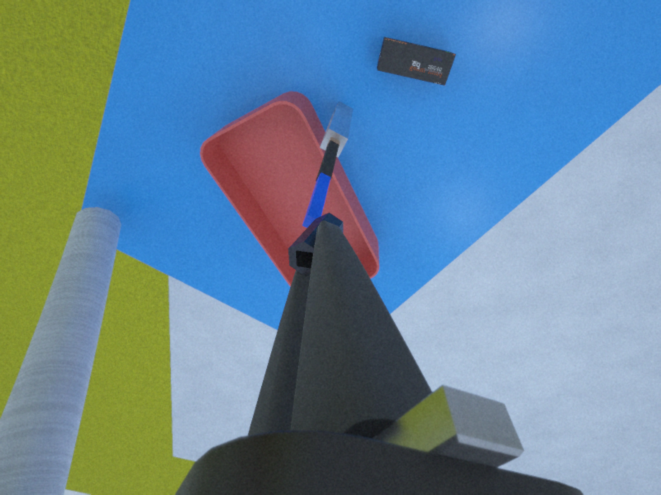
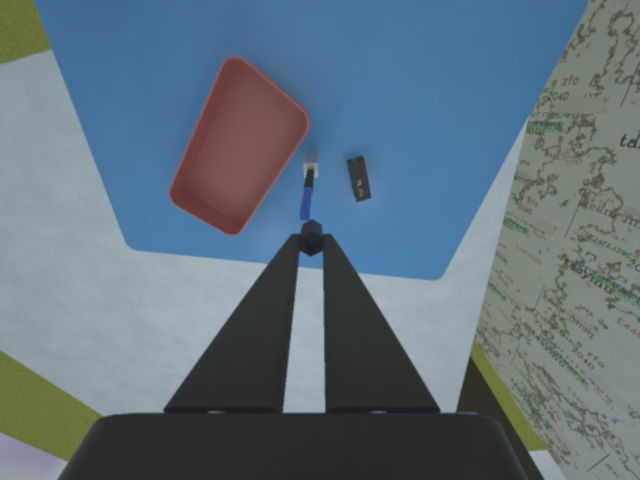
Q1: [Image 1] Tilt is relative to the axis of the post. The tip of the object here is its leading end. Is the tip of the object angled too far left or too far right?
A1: Too far right
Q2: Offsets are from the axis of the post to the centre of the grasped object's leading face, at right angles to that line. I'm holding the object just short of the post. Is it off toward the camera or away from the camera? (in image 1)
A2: It's off toward the camera.
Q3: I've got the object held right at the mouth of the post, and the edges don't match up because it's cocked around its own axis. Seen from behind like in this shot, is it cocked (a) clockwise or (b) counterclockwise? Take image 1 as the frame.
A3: b
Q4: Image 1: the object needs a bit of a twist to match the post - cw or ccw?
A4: cw
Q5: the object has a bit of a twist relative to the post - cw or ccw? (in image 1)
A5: ccw
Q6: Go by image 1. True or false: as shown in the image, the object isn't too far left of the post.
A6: True
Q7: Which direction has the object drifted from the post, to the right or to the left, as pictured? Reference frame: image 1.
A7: It has drifted to the right.
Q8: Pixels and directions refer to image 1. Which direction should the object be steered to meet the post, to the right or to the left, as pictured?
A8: It should be steered to the left.
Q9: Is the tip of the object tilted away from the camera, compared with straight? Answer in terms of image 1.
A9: Yes
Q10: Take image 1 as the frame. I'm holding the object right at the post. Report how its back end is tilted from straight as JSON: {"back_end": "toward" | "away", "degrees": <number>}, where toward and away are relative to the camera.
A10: {"back_end": "toward", "degrees": 4.4}
